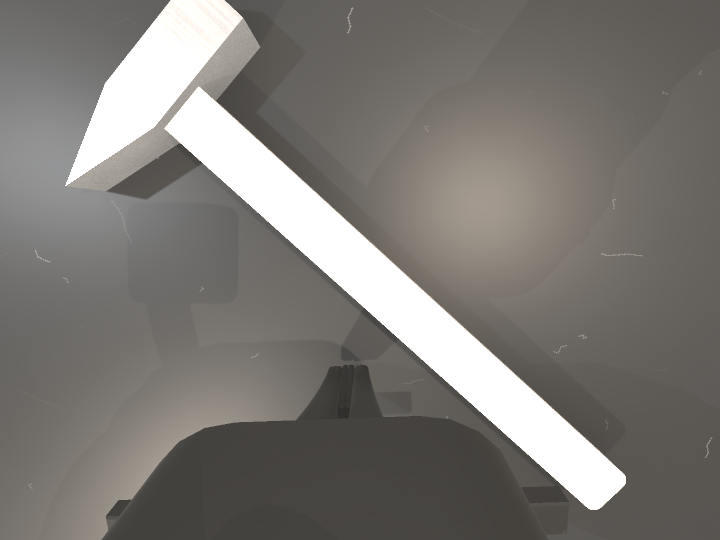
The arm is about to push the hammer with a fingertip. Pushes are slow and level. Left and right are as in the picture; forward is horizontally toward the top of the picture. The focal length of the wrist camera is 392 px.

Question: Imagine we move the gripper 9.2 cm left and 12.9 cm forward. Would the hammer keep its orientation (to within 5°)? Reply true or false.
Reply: false

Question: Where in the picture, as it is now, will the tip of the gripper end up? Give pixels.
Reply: (120, 62)

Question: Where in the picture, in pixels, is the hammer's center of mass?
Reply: (207, 120)

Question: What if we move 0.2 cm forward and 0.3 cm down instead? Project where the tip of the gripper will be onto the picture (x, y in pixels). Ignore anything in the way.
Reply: (349, 365)
